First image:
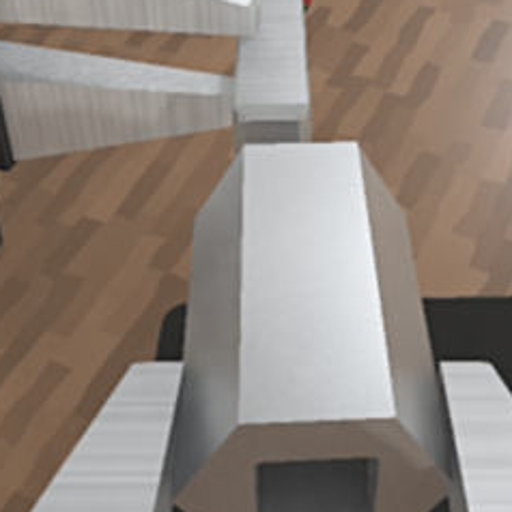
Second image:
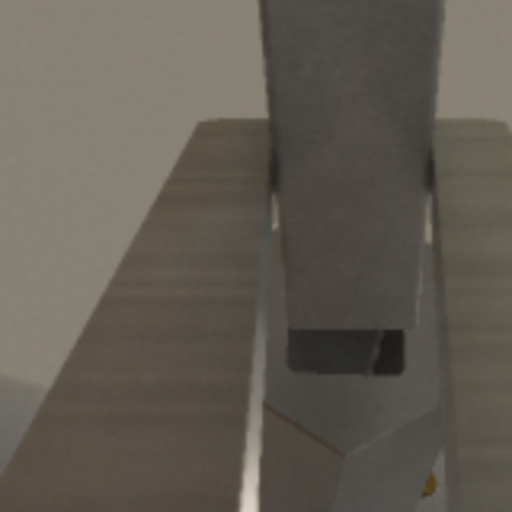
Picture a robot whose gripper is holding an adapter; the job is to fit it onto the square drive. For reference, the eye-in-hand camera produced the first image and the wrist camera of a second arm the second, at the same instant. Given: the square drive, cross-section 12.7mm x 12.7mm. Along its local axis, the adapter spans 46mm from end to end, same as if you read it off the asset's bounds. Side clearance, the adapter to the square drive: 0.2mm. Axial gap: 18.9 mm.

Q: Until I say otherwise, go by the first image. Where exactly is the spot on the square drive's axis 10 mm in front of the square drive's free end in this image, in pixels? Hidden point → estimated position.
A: [272, 177]

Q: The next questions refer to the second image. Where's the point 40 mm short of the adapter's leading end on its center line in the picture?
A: [320, 438]

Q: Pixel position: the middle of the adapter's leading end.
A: [346, 316]

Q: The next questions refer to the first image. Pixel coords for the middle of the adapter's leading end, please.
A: [300, 214]

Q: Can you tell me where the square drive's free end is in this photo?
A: [272, 143]

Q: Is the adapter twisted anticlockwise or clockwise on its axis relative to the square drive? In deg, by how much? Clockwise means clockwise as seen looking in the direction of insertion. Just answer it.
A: 0.0 degrees

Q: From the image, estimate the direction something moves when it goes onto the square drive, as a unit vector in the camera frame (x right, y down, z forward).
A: [-0.07, -0.57, 0.82]

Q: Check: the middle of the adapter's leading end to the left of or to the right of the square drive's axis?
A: Right

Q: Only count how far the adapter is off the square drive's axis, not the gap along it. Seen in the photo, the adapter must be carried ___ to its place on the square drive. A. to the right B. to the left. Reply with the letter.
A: B

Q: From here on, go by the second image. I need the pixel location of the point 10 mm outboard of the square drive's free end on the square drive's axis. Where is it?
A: [351, 318]

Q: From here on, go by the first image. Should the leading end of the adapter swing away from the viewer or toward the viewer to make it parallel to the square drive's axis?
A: Away

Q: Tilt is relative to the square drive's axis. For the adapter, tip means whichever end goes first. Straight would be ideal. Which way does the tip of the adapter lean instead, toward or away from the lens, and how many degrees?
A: Toward the lens, 5.3°

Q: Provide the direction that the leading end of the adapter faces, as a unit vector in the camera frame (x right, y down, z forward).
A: [-0.08, -0.64, 0.77]

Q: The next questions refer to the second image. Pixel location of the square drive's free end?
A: [351, 276]

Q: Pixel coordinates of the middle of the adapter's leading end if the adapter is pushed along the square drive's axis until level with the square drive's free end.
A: [345, 238]

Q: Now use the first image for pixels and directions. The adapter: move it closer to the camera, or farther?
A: Closer

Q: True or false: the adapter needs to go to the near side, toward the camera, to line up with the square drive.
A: True

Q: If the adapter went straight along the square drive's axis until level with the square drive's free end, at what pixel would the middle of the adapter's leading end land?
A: [297, 146]

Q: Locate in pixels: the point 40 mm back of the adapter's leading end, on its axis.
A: [313, 450]

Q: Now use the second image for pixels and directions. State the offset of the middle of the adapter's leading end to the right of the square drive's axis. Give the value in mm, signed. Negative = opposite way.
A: -0.6

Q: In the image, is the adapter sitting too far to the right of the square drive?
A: No
